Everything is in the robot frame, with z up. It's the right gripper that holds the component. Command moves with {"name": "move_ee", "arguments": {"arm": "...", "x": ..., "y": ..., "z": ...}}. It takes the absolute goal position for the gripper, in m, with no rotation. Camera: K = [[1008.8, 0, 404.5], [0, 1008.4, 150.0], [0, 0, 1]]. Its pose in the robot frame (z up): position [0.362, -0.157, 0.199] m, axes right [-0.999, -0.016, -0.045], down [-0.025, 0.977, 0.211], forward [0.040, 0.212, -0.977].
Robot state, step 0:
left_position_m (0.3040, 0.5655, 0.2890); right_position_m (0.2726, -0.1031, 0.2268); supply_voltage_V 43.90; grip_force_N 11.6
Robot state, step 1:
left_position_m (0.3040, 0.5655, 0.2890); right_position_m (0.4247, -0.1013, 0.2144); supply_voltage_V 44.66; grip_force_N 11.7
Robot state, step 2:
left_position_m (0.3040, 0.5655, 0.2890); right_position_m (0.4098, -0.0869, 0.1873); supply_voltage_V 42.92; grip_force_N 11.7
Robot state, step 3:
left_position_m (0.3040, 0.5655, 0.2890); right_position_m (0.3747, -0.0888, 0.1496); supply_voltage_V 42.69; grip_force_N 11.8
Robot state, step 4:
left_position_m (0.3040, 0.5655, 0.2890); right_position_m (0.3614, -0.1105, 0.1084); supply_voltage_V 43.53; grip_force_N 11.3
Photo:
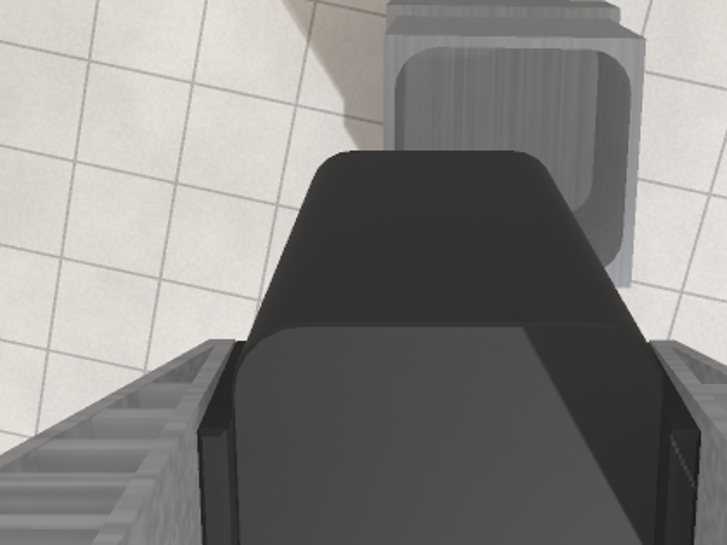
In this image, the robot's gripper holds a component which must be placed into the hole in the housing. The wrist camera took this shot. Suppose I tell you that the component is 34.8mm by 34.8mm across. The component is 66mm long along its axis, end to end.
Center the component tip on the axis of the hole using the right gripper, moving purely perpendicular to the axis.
{"name": "move_ee", "arguments": {"arm": "right", "x": 0.3497, "y": -0.1230, "z": 0.1084}}

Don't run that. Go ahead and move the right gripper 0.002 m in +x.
{"name": "move_ee", "arguments": {"arm": "right", "x": 0.3634, "y": -0.1105, "z": 0.1084}}
